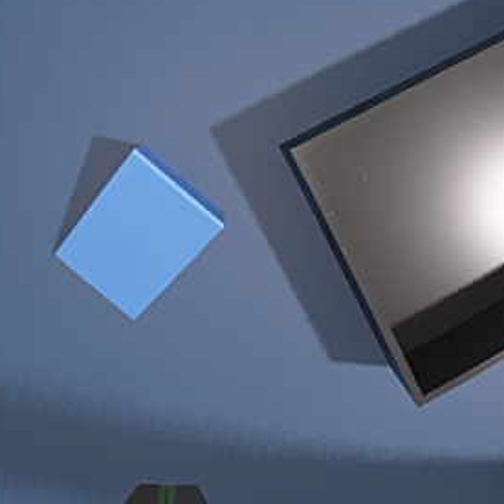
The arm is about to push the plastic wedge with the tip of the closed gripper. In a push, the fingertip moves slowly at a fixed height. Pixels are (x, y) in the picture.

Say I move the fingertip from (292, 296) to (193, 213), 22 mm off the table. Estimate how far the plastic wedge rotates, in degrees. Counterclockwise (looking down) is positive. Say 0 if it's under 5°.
19
